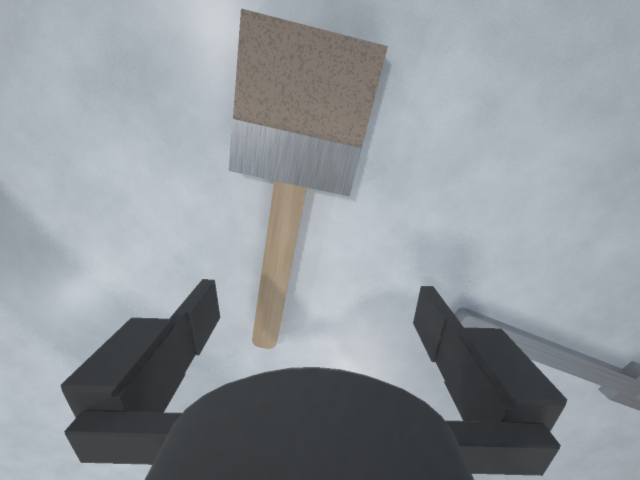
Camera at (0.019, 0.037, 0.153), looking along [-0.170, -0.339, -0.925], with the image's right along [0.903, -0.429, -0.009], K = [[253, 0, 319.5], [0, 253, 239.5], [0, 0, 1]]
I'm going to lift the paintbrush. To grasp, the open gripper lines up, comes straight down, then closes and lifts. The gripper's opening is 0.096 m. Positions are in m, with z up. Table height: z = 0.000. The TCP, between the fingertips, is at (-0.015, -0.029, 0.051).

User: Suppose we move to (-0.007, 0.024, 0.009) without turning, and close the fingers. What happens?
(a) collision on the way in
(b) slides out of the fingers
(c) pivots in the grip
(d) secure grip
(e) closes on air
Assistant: d

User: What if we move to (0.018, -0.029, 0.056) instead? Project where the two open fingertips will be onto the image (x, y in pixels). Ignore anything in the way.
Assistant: (274, 280) and (490, 286)

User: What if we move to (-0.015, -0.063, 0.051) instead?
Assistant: (254, 347) and (435, 352)

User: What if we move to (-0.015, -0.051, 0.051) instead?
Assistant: (242, 332) and (429, 337)

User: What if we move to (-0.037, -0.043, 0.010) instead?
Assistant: (226, 290) and (369, 294)
